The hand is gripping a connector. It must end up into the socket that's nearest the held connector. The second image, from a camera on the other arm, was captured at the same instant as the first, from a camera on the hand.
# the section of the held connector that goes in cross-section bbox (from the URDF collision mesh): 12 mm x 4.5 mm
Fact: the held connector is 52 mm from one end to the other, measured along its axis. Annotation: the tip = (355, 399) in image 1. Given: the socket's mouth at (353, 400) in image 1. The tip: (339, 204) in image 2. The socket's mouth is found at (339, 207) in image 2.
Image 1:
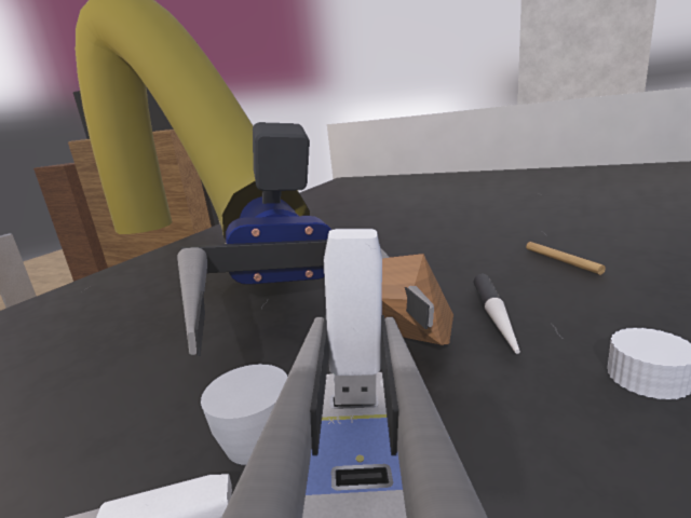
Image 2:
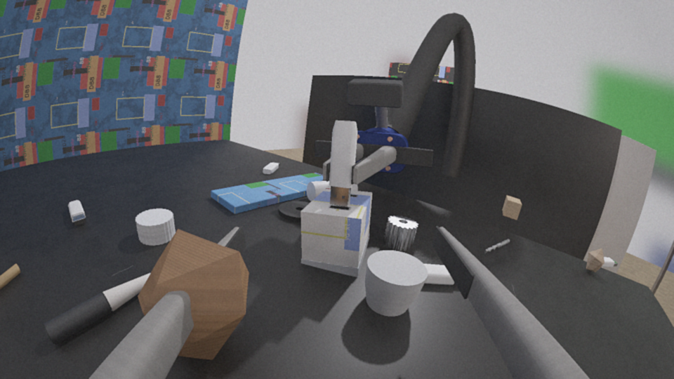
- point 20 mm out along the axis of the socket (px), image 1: (353, 341)
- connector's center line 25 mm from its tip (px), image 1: (354, 327)
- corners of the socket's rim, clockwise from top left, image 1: (333, 396), (373, 394), (375, 405), (333, 406)
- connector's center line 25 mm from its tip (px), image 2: (342, 165)
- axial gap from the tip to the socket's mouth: 1 mm
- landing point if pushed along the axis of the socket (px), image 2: (339, 206)
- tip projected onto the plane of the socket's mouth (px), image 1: (355, 403)

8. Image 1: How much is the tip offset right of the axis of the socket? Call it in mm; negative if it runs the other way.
0

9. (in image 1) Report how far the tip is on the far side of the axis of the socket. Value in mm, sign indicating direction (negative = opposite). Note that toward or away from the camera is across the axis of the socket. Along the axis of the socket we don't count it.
-1

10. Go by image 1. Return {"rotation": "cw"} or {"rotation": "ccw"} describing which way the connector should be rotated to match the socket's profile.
{"rotation": "ccw"}

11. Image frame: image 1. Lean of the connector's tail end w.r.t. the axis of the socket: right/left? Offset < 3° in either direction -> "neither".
neither

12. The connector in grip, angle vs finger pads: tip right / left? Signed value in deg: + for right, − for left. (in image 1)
+1

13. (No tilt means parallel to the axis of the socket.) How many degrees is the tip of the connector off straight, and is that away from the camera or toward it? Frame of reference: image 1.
5°, away from the camera

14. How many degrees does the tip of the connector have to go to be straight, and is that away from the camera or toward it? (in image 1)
5°, toward the camera

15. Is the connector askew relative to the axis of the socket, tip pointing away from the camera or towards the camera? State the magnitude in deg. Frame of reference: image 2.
4° towards

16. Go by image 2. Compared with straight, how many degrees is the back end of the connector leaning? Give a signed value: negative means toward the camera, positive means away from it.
+4°
